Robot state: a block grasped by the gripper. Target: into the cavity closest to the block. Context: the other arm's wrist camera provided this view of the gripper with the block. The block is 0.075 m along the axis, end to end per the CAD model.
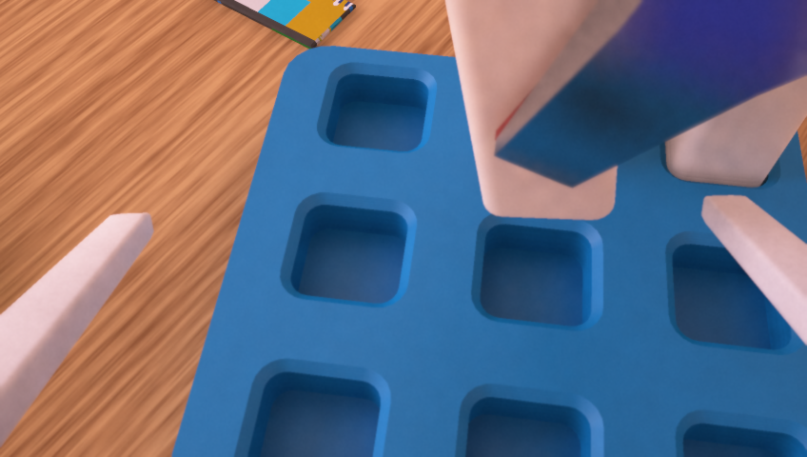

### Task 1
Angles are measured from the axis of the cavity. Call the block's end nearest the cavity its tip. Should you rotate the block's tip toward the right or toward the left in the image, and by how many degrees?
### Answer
Toward the left, 10°
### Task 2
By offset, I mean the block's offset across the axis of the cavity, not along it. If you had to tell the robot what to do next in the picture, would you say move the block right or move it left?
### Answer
I'd say move it right.
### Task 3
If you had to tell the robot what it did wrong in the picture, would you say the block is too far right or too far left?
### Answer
I'd say it's too far left.
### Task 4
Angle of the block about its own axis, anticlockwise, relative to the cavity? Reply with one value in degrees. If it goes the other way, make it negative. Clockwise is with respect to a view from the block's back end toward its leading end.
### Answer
-2
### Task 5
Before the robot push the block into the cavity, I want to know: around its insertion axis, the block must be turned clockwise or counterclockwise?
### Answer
Counterclockwise
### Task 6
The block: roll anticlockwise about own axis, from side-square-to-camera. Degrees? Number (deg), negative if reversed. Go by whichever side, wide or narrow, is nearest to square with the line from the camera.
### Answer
-7
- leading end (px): [550, 166]
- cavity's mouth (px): [538, 268]
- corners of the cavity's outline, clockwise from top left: [487, 216], [593, 228], [593, 324], [479, 311]
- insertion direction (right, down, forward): [0.00, 0.53, 0.85]
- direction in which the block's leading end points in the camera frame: [0.19, 0.52, 0.83]
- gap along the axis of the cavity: 35 mm
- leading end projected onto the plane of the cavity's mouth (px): [525, 264]
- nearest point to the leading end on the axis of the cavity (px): [566, 170]
